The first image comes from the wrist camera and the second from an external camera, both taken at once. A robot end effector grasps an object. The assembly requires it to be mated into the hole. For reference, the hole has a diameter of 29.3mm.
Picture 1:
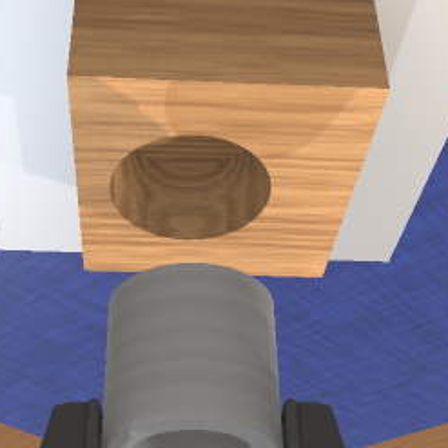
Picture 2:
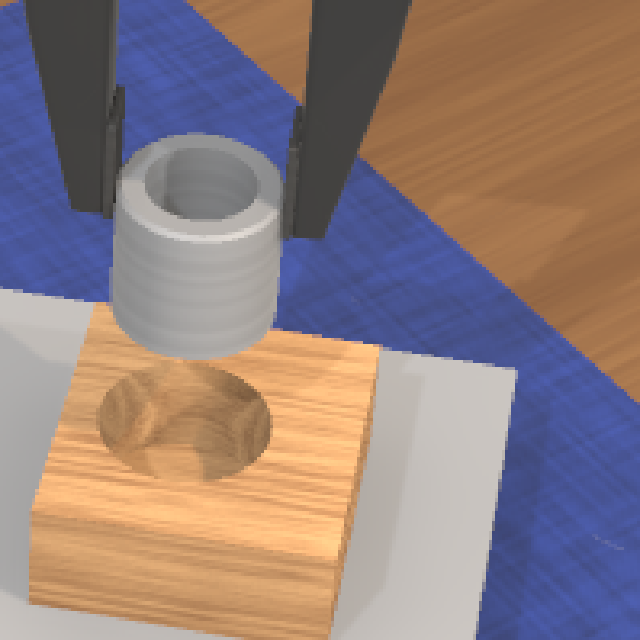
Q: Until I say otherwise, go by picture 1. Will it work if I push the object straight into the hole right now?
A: Yes. It's lined up and straight, so slide it straight in.
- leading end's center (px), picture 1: (191, 309)
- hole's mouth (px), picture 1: (190, 191)
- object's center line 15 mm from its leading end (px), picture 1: (191, 391)
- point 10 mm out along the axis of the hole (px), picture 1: (190, 236)
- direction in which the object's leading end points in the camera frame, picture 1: [0.00, -0.86, 0.51]
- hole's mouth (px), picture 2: (185, 421)
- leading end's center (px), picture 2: (193, 304)
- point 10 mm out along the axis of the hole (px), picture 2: (188, 377)
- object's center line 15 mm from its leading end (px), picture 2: (198, 233)
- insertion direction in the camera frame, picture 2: [-0.06, 0.80, 0.60]
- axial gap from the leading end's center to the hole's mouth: 25 mm
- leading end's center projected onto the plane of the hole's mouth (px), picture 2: (185, 419)
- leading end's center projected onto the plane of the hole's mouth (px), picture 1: (190, 189)
